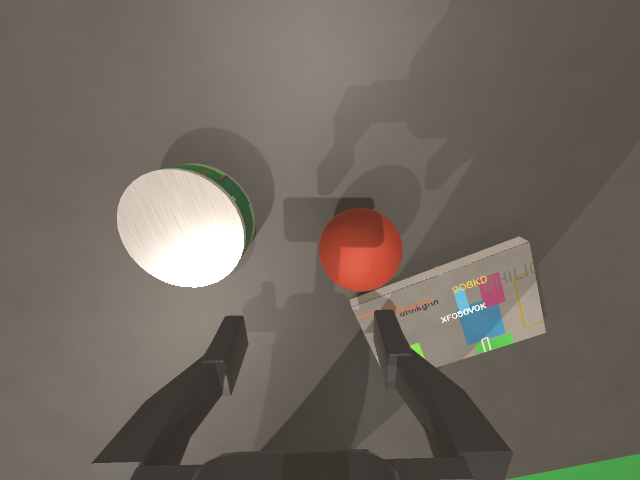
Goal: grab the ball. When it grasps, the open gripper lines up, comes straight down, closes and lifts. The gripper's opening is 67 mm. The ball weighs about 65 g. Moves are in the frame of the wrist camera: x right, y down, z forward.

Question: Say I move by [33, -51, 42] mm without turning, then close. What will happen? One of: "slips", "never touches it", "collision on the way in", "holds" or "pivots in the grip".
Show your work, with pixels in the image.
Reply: Open fingertips: [311, 236] and [410, 231]
Their height above the table: 35 mm
Way in: clear.
The fingers overlap it by 23 mm from their tips.
Width at the pads: 55 mm
Once gripped, the pads press on it about 15° from head-on.
Weight: about 65 g
Center of mass: [359, 249], 14 mm horizontally from the middle of where it's gripped
The pads can hold that.
Answer: holds
